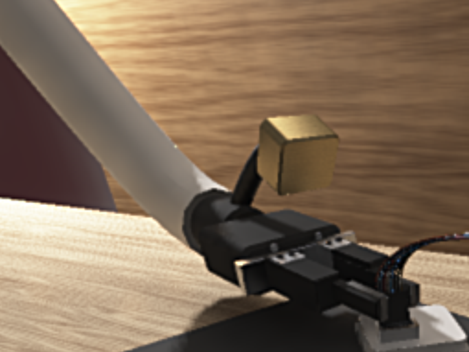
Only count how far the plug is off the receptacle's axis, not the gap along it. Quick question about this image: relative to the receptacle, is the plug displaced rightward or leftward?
It's displaced leftward.

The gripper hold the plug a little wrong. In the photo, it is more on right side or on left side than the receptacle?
Left side

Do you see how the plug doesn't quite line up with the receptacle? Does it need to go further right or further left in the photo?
It needs to go further right.

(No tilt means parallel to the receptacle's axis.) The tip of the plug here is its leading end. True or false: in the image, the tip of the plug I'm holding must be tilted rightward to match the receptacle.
False

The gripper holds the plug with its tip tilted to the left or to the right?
The tip is tilted to the right.

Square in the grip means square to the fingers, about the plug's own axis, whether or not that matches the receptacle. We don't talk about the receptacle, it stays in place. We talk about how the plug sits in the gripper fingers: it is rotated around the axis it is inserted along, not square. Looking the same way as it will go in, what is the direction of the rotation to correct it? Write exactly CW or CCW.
CCW

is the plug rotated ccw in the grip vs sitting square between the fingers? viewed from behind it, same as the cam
no

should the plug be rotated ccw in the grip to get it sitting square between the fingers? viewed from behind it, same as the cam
yes
